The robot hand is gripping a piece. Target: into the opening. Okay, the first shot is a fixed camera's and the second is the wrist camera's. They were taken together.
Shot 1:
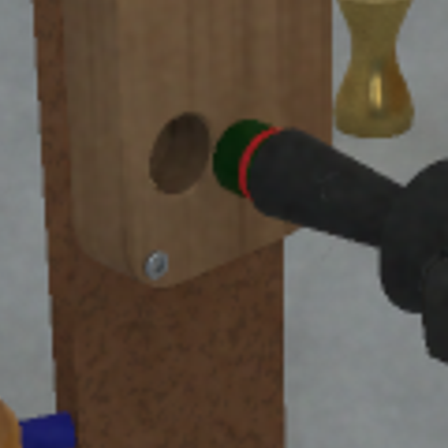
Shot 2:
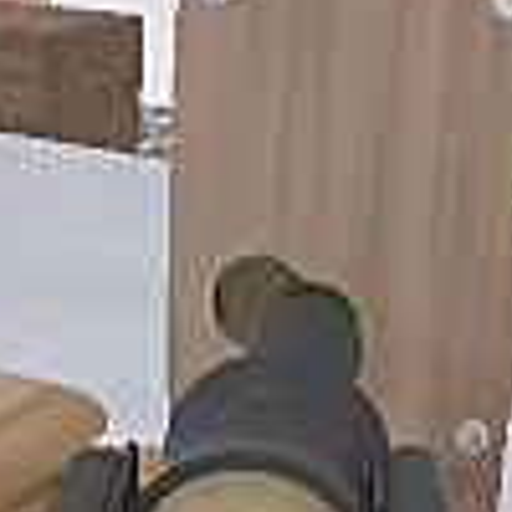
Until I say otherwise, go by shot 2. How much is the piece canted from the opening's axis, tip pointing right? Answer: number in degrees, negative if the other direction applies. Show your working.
Tip at x=311, y=325
50 mm back along its center line: x=268, y=492
If it were straight, that would be at x=296, y=494
The difference has a component of 27.6 px left
At about 10.33 px/mm, that's 27.6 / 10.33 = 2.7 mm
Its rear end leans asin(2.7 / 50) = 3° that way, so its tip points right
Final answer: 3
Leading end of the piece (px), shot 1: x=239, y=154
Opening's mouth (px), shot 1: x=183, y=155
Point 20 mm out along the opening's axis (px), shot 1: x=273, y=190
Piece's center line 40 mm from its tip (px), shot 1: x=424, y=231
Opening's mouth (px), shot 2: x=261, y=307
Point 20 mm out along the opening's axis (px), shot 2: x=251, y=359
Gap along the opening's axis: 5.9 mm
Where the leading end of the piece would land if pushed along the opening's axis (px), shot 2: x=313, y=310
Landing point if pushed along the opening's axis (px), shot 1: x=214, y=144
